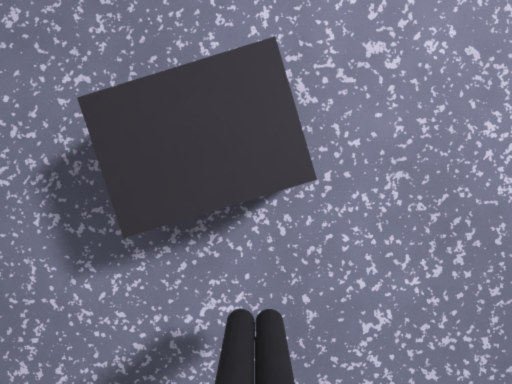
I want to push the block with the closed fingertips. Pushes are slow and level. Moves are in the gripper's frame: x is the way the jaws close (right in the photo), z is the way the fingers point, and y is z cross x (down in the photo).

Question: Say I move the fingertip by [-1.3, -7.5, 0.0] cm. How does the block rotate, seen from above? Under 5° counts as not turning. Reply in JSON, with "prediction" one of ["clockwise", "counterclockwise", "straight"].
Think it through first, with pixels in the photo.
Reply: The push goes from [255, 324] to [223, 149].
In the photo, it goes mostly up.
The center of mass is at [206, 143]. Projected to the push's height, it's at [200, 140].
The push's line passes right of the center of mass.
Pushing up, right of the center of mass, turns it counterclockwise.
Answer: {"prediction": "counterclockwise"}

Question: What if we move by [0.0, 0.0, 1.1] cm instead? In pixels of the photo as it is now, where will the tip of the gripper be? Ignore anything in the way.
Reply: [255, 314]

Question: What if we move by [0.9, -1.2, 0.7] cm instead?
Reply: [275, 291]

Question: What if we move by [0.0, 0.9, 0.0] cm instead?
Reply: [254, 345]

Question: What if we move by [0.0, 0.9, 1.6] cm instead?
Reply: [255, 327]

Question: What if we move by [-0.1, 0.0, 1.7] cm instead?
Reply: [252, 308]
